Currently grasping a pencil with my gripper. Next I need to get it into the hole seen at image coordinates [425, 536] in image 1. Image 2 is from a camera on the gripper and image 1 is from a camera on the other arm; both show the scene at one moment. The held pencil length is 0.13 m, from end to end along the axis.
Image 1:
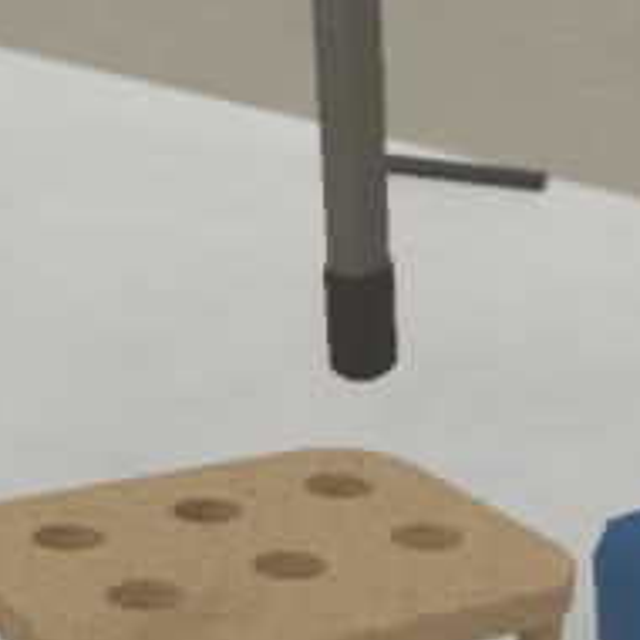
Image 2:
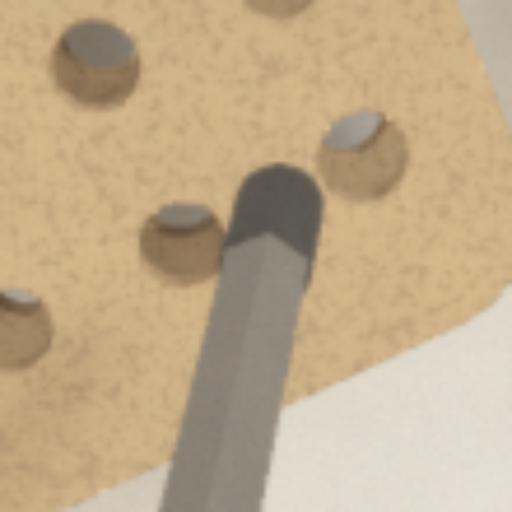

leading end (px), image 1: (363, 368)
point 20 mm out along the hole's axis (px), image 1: (440, 361)
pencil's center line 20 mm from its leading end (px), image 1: (355, 195)
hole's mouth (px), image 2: (362, 158)
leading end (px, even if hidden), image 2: (280, 199)
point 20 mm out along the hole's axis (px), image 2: (382, 206)
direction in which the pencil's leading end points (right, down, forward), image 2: [0.18, -0.62, 0.76]
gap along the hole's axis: 19.1 mm
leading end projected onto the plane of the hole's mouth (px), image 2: (271, 154)
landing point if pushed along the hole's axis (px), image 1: (352, 535)

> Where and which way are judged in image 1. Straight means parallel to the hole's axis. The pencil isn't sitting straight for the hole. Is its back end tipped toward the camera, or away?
Toward

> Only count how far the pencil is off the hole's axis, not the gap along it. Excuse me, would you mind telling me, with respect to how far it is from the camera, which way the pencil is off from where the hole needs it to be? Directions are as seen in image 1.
Too near the camera

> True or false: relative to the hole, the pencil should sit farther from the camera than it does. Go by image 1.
True

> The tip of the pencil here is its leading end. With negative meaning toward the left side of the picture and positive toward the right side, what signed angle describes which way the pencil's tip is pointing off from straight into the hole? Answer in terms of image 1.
+5°

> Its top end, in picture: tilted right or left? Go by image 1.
left

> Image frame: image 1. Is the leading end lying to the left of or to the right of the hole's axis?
left

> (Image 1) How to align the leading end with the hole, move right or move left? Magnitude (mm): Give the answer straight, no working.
8.3 mm right

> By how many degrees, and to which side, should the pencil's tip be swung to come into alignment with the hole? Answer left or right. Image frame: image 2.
8 degrees, left
